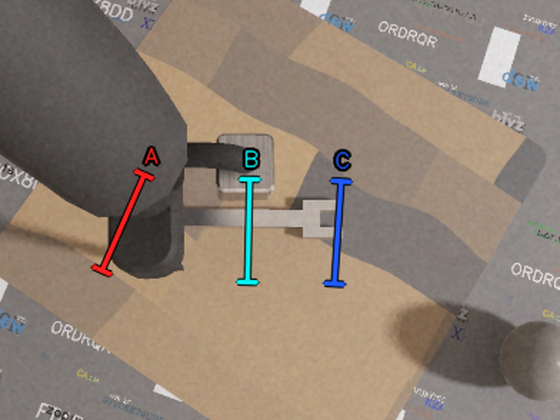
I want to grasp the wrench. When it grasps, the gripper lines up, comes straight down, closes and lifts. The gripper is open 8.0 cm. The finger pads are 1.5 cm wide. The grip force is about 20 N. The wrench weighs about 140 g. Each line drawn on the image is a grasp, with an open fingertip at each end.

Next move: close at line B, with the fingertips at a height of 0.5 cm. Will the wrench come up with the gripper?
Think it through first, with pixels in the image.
Open fingertips: (247, 282) and (249, 179)
Way in: clear.
The fingers overlap it by 0.3 cm from their tips.
Width at the pads: 1.2 cm
Once gripped, the pads press on it head-on.
Weight: about 140 g
Center of mass: (249, 218), 0.0 cm horizontally from the middle of where it's gripped
The pads can hold that.
Answer: Yes
